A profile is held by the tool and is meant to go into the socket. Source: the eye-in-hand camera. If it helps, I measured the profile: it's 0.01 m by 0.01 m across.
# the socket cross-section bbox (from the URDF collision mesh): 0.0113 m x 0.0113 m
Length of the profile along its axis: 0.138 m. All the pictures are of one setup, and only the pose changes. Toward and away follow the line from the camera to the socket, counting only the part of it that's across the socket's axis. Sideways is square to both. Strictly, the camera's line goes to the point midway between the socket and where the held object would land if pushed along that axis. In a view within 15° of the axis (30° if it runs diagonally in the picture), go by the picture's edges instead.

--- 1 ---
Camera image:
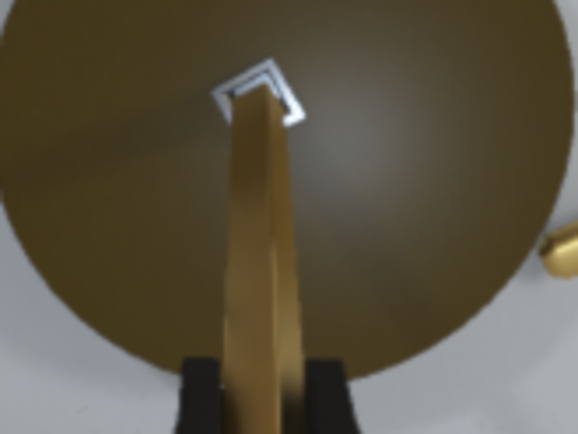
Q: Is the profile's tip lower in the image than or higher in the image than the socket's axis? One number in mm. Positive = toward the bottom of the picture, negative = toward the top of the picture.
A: -0.2
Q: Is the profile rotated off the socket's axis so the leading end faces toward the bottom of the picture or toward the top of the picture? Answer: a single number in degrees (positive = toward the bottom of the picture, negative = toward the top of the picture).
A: -11
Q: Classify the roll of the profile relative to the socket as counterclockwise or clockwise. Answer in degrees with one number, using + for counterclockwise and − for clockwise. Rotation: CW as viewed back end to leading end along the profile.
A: +1

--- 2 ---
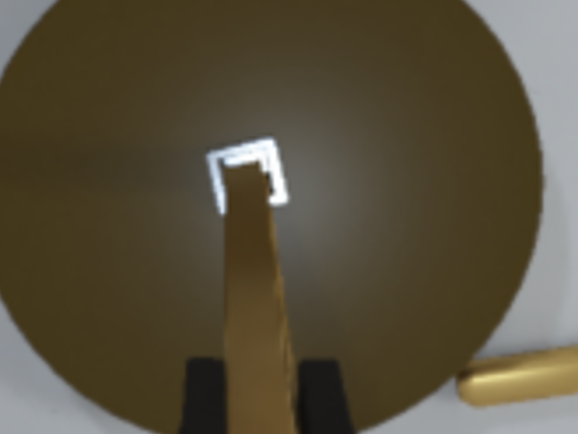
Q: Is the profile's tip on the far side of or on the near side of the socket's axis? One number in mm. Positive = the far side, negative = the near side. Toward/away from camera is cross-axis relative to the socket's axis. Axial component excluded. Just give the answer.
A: -0.1
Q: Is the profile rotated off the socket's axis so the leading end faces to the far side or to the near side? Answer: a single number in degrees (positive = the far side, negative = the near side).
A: 0
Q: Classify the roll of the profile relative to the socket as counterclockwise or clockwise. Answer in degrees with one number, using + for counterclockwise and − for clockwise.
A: 0

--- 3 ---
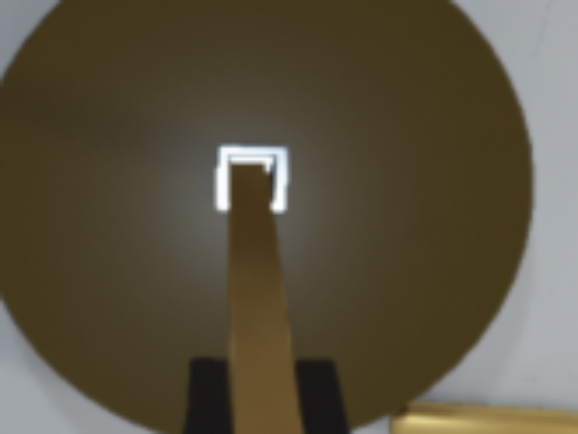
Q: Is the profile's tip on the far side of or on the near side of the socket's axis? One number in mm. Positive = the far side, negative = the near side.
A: -1.9
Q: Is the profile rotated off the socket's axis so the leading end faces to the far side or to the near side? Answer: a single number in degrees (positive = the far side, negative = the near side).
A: 0
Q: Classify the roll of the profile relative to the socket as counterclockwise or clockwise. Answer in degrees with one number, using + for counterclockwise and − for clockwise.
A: -1

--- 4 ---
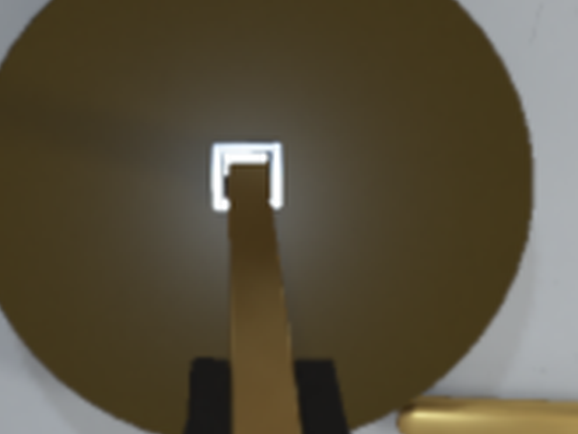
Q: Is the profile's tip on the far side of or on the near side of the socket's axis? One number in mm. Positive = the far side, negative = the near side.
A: 0.0
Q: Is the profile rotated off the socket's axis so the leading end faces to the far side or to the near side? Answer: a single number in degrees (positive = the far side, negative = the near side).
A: 0
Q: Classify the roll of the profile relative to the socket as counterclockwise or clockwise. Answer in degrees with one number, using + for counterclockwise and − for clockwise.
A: 0

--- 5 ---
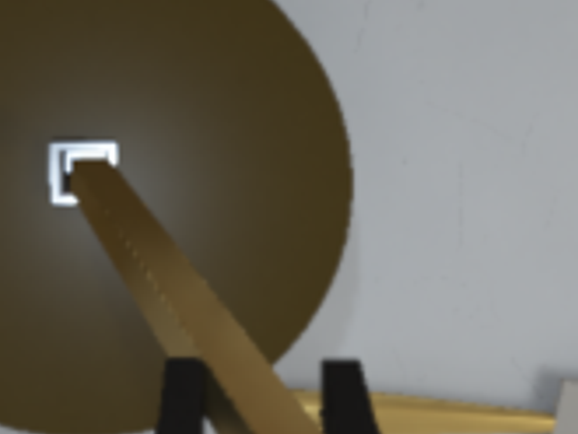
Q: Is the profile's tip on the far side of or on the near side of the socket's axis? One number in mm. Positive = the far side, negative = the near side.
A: -3.9
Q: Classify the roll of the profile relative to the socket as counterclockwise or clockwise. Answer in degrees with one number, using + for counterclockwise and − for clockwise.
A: 0

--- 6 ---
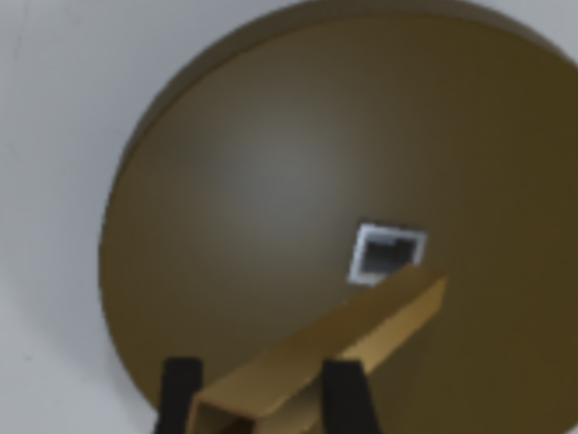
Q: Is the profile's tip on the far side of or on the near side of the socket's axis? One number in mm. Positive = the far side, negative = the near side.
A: +3.2
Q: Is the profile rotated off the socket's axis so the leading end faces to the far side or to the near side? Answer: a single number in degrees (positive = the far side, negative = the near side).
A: +25
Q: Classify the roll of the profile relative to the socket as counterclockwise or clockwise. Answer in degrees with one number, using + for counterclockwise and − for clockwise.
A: 0

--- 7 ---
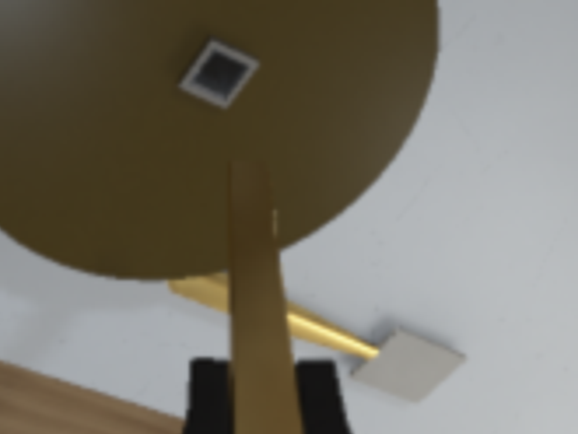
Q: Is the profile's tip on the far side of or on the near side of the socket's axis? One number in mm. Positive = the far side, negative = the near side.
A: +3.1
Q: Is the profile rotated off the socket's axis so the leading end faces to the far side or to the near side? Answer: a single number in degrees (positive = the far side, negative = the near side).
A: +24

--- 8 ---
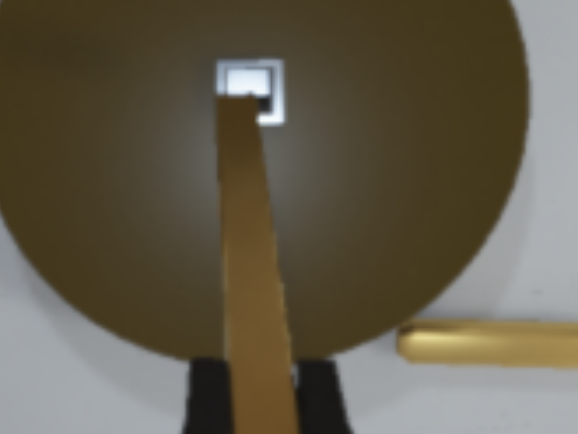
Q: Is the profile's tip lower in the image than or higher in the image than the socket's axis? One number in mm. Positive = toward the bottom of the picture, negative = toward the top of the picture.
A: +0.5
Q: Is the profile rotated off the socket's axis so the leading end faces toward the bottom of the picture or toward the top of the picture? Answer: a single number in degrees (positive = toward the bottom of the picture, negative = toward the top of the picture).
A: -10
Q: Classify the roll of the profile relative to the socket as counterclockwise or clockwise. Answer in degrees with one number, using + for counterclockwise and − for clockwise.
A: 0
